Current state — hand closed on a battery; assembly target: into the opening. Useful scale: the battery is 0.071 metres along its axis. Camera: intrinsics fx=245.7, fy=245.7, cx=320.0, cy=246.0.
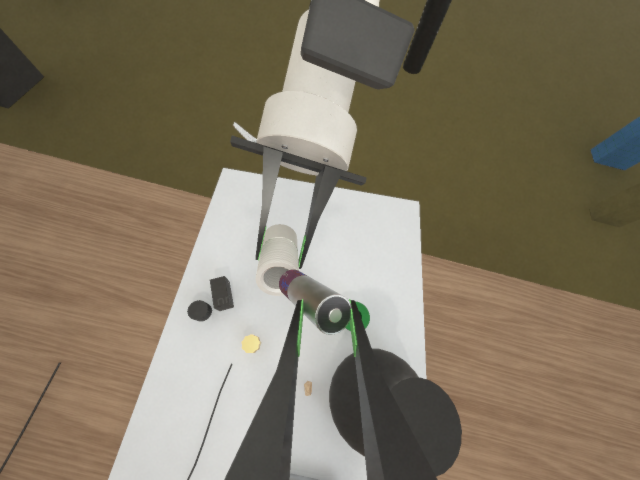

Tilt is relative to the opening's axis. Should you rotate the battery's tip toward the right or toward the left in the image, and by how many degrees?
Toward the right, 16.4°
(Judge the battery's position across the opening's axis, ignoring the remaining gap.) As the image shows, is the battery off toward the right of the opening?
Yes
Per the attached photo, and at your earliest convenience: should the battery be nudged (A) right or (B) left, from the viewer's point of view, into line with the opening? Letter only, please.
B
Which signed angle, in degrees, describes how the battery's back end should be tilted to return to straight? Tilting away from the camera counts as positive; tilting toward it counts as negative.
+26.6°
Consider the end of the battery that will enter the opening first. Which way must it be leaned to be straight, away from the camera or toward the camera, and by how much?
Toward the camera, 26.6°
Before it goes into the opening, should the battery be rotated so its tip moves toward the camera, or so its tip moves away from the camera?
It should be rotated so its tip moves toward the camera.
